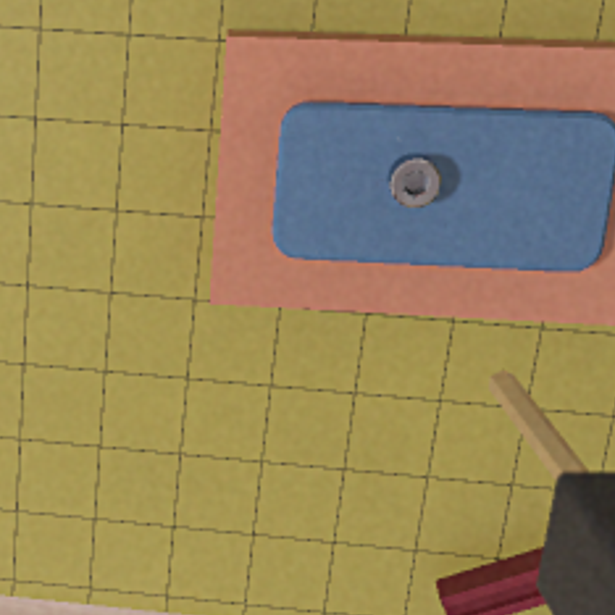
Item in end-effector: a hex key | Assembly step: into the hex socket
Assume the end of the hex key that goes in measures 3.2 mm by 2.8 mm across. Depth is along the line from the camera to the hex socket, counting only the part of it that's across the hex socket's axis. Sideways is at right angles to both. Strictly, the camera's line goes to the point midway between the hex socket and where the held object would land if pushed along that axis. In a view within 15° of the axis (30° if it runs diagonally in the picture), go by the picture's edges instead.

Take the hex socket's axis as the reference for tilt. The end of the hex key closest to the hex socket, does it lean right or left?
It leans left.
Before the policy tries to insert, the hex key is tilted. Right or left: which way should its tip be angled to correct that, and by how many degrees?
Right, 5.7 degrees
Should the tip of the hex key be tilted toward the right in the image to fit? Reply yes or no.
yes
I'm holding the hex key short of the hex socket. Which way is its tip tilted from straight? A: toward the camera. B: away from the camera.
A
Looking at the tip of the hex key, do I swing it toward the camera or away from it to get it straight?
Away
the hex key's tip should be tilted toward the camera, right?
no
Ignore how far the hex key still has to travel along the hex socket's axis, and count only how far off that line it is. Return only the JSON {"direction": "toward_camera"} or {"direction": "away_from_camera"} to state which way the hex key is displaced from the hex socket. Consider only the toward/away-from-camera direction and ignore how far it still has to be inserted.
{"direction": "away_from_camera"}
